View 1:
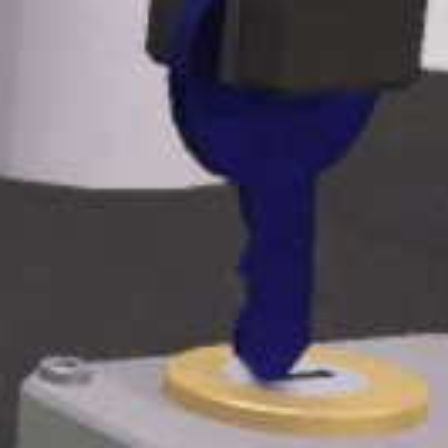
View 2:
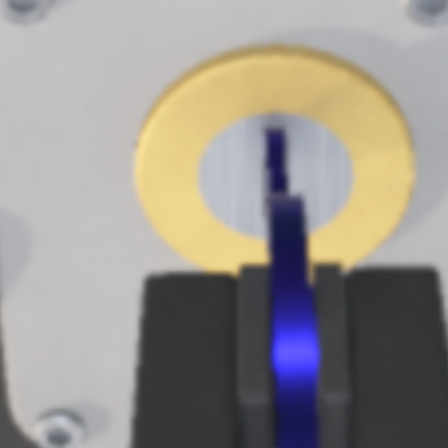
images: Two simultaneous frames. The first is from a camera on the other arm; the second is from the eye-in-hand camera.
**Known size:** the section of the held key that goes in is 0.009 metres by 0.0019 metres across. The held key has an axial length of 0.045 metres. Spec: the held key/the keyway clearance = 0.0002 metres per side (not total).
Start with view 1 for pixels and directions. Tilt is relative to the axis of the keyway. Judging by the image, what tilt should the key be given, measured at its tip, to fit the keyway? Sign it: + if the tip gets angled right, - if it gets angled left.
-4°

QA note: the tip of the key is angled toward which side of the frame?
Right

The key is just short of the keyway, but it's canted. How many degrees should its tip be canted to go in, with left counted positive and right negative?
+4°

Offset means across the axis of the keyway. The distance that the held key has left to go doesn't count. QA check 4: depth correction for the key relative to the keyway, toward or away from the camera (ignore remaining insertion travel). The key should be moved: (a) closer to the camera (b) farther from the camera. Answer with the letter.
b

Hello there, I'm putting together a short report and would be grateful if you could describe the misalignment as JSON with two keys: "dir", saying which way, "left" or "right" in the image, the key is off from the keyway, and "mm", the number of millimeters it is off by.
{"dir": "left", "mm": 2.6}

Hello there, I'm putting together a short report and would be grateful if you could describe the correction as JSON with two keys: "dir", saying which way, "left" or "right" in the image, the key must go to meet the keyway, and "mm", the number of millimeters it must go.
{"dir": "right", "mm": 2.6}
